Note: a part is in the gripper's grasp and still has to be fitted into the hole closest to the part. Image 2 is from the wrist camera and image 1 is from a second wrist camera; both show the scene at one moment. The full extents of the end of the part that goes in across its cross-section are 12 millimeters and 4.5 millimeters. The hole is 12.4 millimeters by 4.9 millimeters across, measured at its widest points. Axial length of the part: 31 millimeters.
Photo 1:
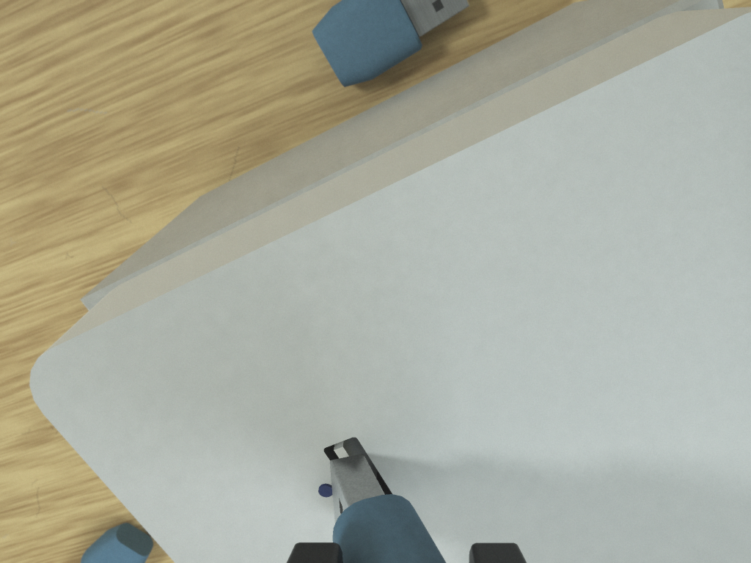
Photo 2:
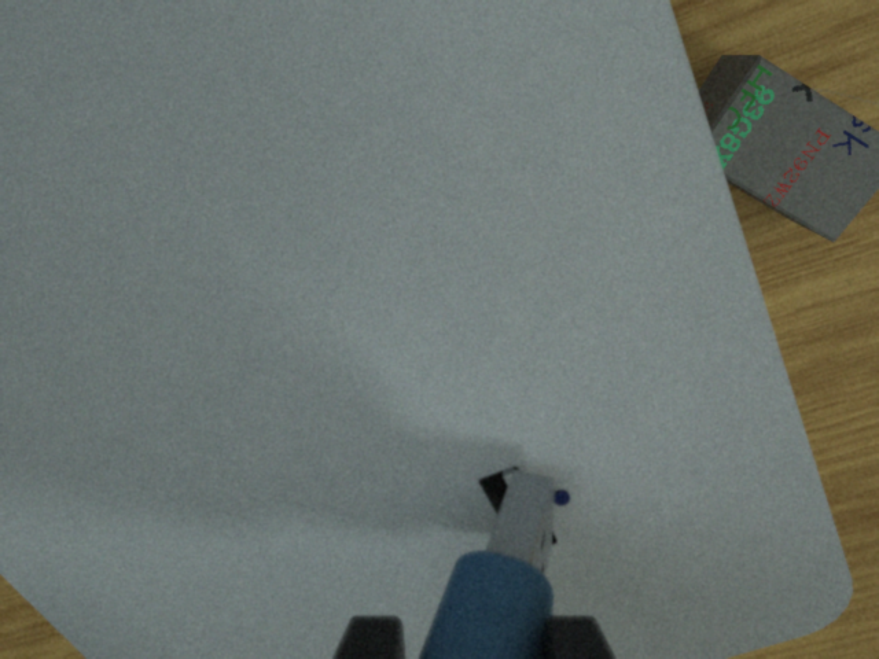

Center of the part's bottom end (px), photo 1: (349, 497)
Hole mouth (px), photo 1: (361, 476)
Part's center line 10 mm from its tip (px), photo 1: (371, 547)
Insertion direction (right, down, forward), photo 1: [0.03, -0.41, 0.91]
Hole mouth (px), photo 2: (518, 511)
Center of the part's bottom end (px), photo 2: (533, 509)
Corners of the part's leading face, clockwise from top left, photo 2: (513, 467), (555, 476), (551, 548), (514, 539)
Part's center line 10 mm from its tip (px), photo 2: (510, 586)
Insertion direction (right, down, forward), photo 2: [0.03, -0.41, 0.91]
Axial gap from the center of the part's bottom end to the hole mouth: 2 mm
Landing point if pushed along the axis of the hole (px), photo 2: (531, 499)
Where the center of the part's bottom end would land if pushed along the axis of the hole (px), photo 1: (350, 487)
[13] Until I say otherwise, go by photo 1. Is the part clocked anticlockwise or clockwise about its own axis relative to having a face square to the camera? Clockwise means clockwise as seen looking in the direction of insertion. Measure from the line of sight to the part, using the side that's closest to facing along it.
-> Clockwise
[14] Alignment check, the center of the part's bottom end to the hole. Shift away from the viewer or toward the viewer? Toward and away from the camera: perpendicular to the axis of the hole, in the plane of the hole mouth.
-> Toward
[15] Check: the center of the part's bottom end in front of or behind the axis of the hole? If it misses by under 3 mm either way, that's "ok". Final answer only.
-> ok
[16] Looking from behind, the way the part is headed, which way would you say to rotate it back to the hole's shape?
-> Counterclockwise.
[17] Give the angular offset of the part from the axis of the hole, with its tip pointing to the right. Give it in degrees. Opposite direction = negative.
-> -17
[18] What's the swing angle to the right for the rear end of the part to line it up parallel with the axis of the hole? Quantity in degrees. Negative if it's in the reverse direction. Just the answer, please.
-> -17
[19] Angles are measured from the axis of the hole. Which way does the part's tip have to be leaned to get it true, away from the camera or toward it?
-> Toward
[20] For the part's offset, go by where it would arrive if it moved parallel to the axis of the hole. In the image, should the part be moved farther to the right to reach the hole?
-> Yes
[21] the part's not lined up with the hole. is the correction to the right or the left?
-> to the right
